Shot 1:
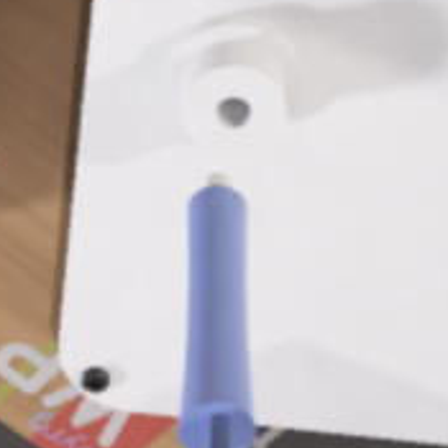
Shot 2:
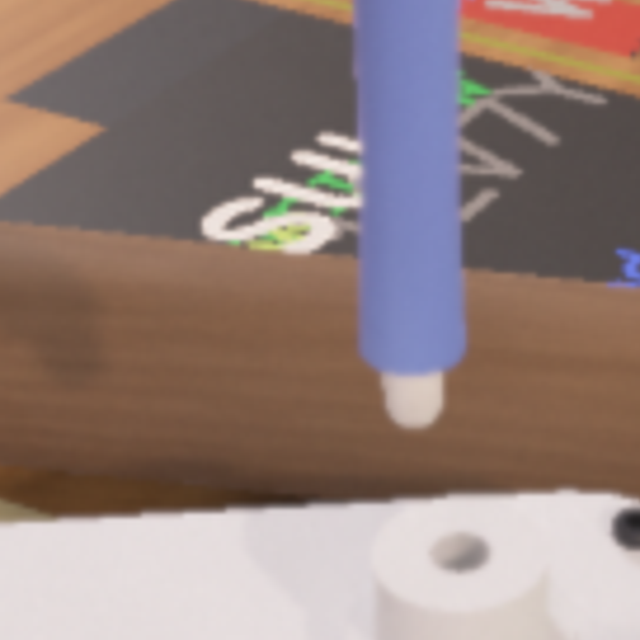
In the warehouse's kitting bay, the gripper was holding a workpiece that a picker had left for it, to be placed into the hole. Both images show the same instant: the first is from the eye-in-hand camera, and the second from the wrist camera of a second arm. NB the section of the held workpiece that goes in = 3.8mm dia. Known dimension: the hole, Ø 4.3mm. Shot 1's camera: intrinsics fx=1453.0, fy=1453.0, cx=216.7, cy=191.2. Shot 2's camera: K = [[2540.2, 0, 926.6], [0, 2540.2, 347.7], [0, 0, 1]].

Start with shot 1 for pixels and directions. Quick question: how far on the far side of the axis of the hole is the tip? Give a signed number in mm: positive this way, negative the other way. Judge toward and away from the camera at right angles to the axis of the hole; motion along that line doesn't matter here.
2.7
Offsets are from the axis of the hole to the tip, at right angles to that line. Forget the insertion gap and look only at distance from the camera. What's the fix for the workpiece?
Move it toward the camera.
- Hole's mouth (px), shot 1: (233, 112)
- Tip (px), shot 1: (217, 183)
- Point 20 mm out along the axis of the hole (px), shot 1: (235, 205)
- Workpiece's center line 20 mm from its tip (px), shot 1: (217, 289)
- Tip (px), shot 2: (414, 414)
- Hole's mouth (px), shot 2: (460, 552)
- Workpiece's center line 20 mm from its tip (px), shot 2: (409, 162)
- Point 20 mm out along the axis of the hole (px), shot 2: (459, 319)
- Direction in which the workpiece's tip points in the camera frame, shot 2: [-0.10, 0.80, 0.59]
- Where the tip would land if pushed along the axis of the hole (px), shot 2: (416, 540)
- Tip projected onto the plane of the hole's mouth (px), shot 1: (217, 132)
